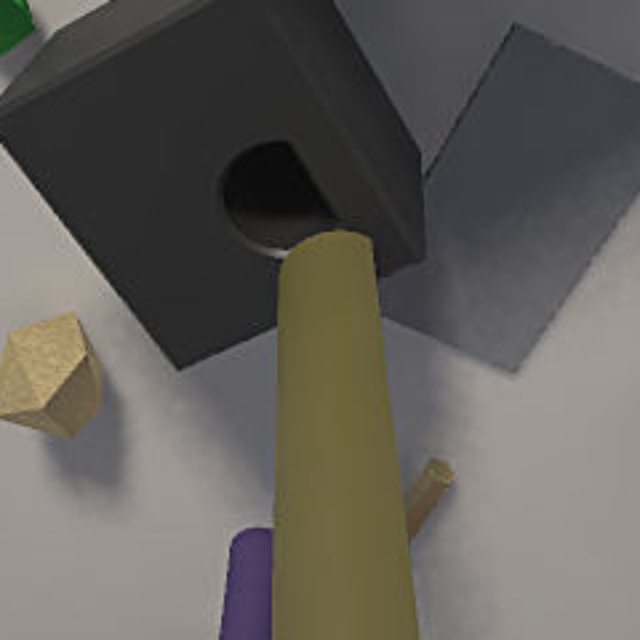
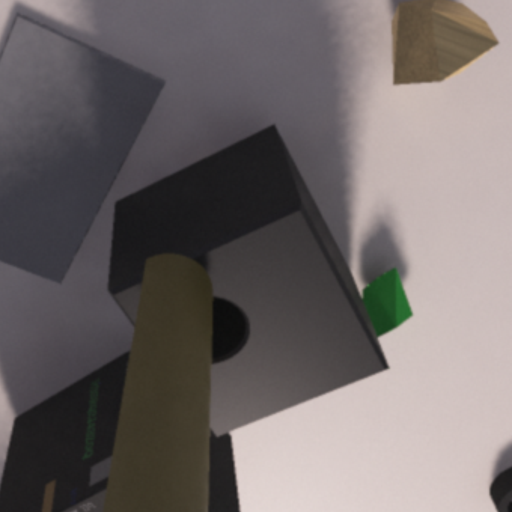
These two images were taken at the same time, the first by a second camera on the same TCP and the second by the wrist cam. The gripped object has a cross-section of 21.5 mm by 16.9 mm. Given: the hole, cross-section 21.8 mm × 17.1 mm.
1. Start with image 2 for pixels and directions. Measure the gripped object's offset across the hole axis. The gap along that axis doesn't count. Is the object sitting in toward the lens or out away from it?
in

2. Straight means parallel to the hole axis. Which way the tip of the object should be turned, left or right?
It should be turned to the left.

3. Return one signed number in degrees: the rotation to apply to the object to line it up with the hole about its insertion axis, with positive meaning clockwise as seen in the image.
-29

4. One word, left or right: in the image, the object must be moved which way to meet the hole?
right

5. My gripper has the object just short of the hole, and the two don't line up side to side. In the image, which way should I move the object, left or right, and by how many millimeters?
Right, 8 mm

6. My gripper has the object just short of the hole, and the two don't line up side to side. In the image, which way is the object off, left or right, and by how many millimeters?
Left, 8 mm

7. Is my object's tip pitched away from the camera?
Yes.
